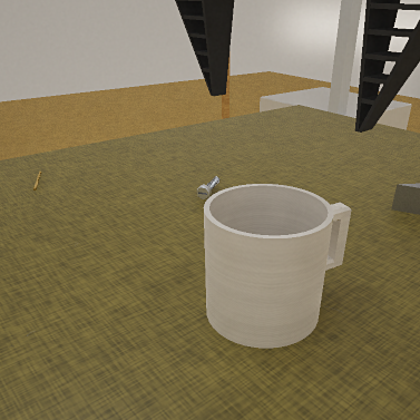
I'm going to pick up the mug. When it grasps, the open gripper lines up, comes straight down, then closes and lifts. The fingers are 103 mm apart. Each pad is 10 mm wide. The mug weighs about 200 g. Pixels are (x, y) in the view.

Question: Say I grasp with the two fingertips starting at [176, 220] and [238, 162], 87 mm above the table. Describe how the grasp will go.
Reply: The fingers miss it, and close on air.
